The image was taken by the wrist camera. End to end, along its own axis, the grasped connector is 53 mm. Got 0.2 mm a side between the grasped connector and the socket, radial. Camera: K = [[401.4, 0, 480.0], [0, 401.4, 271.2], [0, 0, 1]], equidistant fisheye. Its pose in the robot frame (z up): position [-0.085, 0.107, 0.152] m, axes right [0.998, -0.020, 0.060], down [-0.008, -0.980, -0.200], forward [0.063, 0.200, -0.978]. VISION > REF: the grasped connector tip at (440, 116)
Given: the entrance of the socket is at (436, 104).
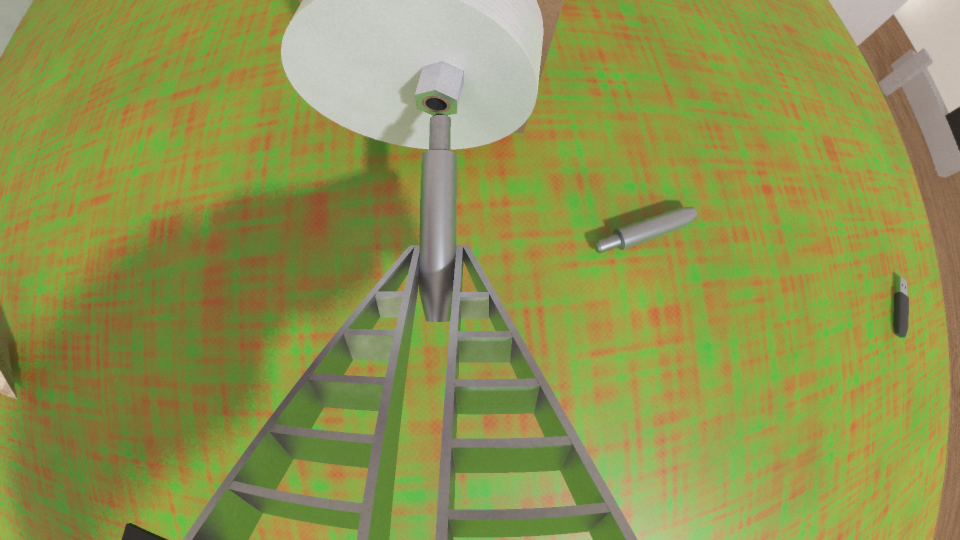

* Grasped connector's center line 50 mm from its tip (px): (437, 310)
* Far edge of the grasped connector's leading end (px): (439, 119)
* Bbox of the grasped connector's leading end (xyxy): [433, 113, 447, 119]
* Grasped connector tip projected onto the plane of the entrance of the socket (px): (442, 106)

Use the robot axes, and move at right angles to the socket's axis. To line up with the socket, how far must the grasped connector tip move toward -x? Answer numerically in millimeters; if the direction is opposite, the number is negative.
1.8

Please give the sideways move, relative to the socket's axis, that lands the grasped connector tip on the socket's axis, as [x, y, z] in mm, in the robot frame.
[-1.8, 0.3, 0.6]

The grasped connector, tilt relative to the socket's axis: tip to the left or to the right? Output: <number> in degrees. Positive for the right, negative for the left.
-10.5

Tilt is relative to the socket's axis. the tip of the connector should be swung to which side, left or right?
right

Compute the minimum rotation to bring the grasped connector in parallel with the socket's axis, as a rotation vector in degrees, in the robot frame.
[-10, 2, -9]

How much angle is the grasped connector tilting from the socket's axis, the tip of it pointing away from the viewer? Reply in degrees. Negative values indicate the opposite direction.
-8.2

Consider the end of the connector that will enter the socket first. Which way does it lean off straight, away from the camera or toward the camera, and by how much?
Toward the camera, 8.2°
